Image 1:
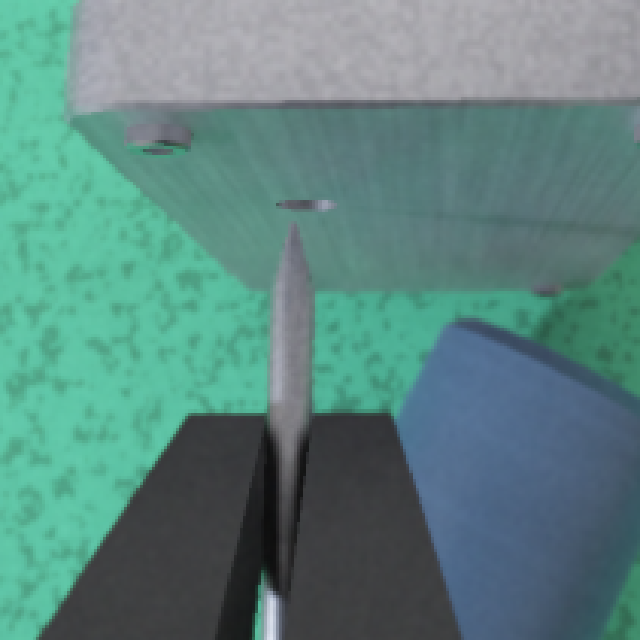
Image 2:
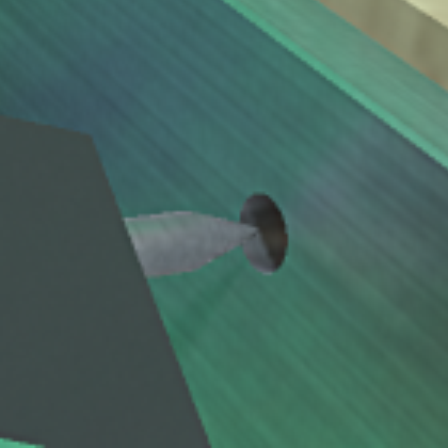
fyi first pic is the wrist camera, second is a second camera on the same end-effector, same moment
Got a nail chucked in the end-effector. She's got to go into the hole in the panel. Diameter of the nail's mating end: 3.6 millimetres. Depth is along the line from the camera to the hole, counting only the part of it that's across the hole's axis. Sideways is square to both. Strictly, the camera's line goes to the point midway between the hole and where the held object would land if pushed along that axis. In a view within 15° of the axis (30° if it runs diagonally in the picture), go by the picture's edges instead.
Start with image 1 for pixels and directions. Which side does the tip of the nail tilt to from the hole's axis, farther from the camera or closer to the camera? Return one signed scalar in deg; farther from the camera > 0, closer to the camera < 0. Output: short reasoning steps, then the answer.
If it were straight, the nail would be seen about 80° from end-on
It's seen about 80° from end-on
Its back end leans 80 - 80 = 0°
=> 0
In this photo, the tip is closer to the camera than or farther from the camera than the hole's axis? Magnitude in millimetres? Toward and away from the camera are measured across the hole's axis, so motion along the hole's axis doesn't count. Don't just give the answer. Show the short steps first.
Image 1: tip at (293, 223), hole at (307, 205)
Image 2: tip at (255, 230), hole at (262, 233)
Let g be the gap along the axis, d the offset away from image 1's camera, and s the offset to the right in image 1
s ≈ -1.0 mm
In image 1 it looks 1.4 mm out along the axis: 0.98 g + 0.18 d = 1.4
In image 2 it looks -0.2 mm across the axis (down is positive): -0.66 d + 0.75 s = -0.2
Solving: g = 1.6 mm, d = -0.8 mm
=> Closer, 0.8 mm
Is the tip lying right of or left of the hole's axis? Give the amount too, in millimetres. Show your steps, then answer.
Tip at (293, 223), hole at (307, 205)
Gap along the axis ≈ 1.6 mm
Pushed straight in, it lands at (294, 203)
Its miss has a component of 12.8 px left
Scale that way ≈ 12.55 px/mm
Offset = 12.8 / 12.55 = 1.0 mm
=> Left, 1.0 mm
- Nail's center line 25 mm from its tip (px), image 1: (286, 565)
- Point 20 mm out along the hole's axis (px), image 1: (302, 469)
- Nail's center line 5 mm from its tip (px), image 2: (192, 240)
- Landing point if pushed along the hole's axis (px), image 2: (274, 228)
